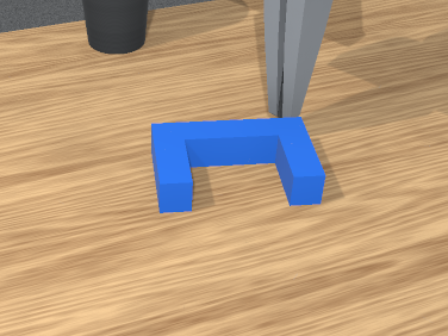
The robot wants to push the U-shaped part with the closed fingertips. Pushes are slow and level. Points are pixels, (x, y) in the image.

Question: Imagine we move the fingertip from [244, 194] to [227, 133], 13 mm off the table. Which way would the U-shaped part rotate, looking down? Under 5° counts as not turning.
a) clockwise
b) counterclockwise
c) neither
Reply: c
